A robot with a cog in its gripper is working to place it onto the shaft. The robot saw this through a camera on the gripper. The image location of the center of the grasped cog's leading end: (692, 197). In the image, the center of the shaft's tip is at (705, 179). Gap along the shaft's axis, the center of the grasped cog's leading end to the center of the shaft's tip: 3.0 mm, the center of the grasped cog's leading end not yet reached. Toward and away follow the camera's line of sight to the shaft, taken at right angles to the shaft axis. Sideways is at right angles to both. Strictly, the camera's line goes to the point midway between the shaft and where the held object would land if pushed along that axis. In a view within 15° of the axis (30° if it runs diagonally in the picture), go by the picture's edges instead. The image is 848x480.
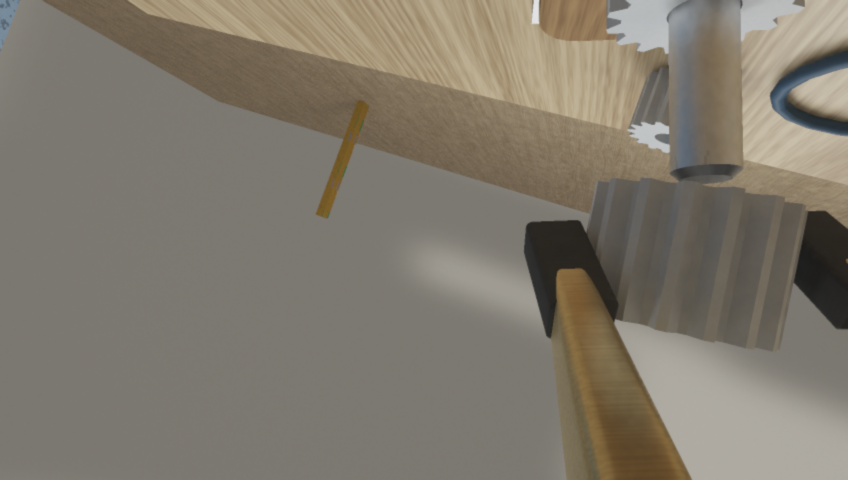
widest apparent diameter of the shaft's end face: 54 px
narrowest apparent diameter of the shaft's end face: 9 px
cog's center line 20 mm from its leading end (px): (668, 317)
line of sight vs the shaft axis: 79.4 deg
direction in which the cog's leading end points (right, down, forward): [0.19, -0.98, -0.02]
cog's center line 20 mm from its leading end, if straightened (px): (693, 320)
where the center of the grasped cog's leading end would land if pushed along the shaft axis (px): (692, 179)
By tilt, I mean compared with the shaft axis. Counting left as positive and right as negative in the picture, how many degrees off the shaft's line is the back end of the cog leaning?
10.5°
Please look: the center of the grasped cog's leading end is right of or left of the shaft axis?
left
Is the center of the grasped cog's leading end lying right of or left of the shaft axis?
left
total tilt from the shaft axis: 10.6 deg
